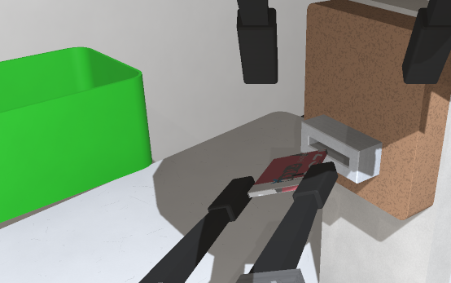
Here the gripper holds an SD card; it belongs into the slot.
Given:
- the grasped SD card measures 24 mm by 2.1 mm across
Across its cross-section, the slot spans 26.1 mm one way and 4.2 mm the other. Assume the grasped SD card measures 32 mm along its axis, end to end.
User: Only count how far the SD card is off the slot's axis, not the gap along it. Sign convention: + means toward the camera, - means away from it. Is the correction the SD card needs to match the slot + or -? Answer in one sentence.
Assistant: The correction is -.
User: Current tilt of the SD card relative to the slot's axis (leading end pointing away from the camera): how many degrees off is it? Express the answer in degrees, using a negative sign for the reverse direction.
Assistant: 31
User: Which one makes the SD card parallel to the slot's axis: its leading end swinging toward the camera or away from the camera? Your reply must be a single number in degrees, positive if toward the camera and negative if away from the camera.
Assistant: 31
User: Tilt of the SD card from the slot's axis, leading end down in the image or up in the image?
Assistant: up
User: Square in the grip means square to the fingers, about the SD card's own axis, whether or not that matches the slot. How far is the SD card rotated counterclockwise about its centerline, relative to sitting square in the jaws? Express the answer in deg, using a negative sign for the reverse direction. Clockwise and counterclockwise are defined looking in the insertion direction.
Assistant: 0
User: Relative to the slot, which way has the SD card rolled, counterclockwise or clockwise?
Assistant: counterclockwise
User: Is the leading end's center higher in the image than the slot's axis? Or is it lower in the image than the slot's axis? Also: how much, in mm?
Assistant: higher, 2.2 mm
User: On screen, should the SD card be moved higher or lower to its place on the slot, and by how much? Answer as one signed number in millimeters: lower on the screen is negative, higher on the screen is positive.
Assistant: -2.2 mm
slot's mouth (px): (327, 151)
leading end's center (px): (300, 155)
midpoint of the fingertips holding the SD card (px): (283, 178)
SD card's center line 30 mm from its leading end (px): (278, 188)
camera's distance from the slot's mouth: 24.1 cm
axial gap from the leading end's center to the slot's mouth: 15.5 mm
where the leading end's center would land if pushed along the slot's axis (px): (328, 145)
